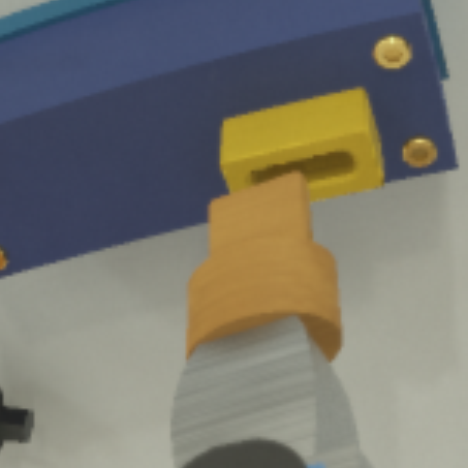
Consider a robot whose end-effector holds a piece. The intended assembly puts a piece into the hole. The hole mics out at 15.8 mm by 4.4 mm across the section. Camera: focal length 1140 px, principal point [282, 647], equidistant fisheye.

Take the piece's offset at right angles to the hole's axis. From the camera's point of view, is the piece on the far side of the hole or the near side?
The near side
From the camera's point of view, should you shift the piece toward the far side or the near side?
The far side
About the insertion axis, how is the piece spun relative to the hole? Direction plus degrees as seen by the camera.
CCW 7°
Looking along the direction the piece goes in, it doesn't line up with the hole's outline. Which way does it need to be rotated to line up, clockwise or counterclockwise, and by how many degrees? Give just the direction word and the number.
clockwise 7
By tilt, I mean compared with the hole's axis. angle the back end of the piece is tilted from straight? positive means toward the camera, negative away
-7°
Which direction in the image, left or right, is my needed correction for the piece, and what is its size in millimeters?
Right, 6.4 mm
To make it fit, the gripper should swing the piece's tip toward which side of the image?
Right
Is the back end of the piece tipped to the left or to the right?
right
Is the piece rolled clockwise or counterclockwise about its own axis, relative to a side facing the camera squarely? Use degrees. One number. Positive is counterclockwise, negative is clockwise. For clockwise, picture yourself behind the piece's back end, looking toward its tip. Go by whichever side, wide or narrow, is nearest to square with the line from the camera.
23
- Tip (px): [258, 192]
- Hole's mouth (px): [302, 174]
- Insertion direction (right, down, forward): [0.00, -0.86, 0.50]
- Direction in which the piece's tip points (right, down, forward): [-0.04, -0.92, 0.39]
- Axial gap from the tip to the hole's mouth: 10.3 mm
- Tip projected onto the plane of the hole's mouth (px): [259, 151]
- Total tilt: 8 degrees
